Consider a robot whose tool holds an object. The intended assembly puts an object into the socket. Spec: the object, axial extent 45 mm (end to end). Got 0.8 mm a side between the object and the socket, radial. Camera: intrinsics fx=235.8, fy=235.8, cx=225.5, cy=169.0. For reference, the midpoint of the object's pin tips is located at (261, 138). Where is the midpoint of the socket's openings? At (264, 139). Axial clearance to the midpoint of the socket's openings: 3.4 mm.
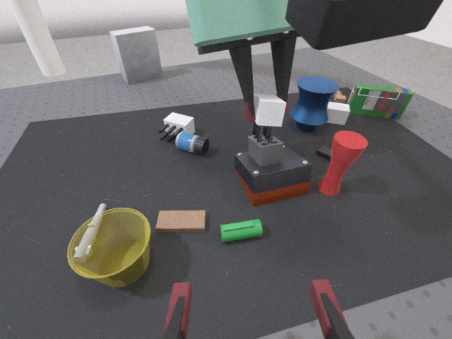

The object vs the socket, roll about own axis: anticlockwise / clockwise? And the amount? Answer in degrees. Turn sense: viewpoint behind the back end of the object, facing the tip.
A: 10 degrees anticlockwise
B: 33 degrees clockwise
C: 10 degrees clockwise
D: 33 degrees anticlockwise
C
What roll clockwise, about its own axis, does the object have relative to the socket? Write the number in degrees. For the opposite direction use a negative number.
10
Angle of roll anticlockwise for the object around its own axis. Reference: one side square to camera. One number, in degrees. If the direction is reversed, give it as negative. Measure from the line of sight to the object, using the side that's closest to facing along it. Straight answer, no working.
17
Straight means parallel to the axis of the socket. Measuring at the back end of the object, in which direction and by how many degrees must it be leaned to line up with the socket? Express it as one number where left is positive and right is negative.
+10°
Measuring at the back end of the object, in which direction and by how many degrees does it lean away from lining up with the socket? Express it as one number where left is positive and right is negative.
-10°
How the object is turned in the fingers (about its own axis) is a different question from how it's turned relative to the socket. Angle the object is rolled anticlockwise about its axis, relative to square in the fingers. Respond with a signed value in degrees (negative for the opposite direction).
-11
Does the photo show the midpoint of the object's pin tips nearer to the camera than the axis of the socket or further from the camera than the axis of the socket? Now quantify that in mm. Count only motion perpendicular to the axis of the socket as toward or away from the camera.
Can't tell exactly from this view: probably between 11 mm nearer and 3 mm further. I'd look again from closer, or from another side.
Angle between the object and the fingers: 15 degrees
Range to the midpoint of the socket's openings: 27.5 cm
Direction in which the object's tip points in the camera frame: [-0.10, 0.88, 0.47]
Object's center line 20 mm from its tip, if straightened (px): (261, 120)
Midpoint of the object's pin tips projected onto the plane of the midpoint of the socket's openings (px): (261, 141)
